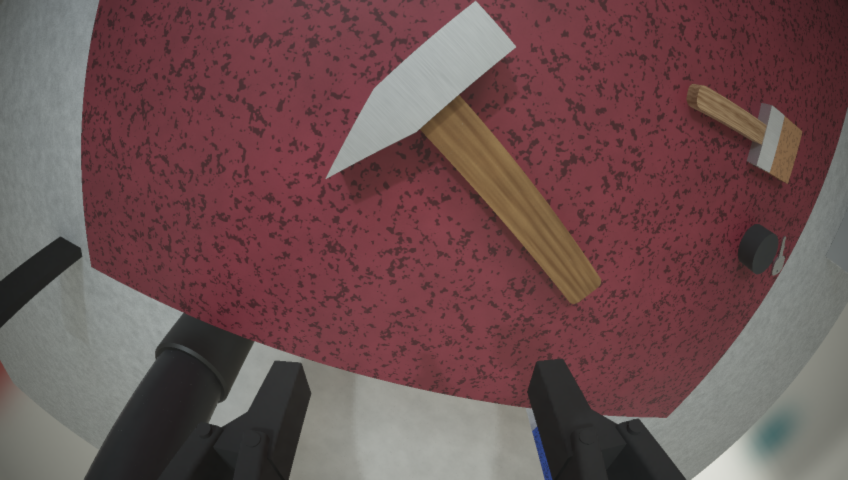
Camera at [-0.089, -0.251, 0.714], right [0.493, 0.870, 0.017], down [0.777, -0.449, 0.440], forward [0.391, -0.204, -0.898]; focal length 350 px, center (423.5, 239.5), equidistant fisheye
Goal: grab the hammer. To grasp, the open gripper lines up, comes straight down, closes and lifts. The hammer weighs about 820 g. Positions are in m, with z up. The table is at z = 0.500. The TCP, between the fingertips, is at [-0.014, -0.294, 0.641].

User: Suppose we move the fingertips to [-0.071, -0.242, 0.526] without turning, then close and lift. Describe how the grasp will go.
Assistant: A finger hits the hammer on the way in.
